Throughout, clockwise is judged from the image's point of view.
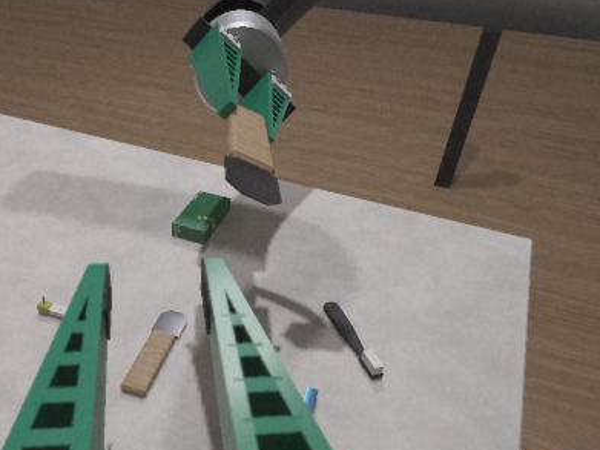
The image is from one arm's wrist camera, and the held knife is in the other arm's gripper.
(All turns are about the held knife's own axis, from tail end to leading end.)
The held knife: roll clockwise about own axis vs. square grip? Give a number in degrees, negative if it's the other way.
-17
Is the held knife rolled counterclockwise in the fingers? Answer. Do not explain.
yes
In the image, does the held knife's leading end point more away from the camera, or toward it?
toward
